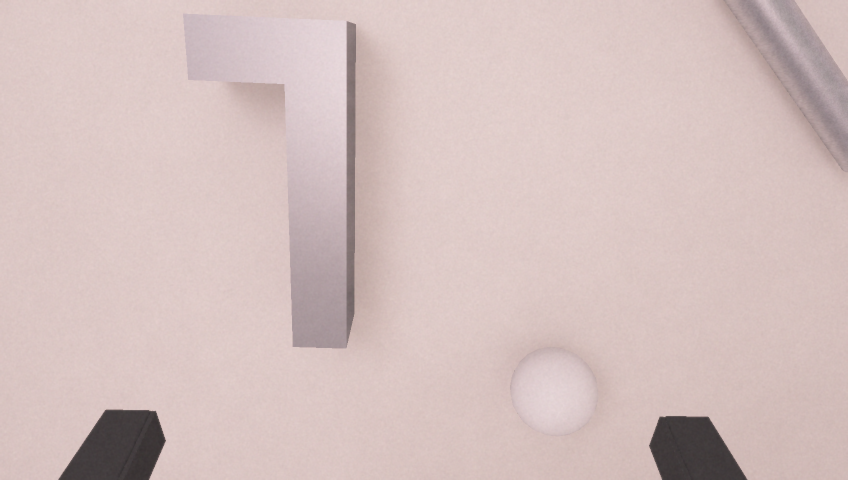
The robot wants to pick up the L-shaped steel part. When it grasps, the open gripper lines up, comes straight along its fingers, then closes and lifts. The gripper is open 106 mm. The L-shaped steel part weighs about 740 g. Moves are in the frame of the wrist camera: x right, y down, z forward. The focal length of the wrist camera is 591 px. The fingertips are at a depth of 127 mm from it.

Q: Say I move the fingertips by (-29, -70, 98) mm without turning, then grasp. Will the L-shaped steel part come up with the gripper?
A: Yes.
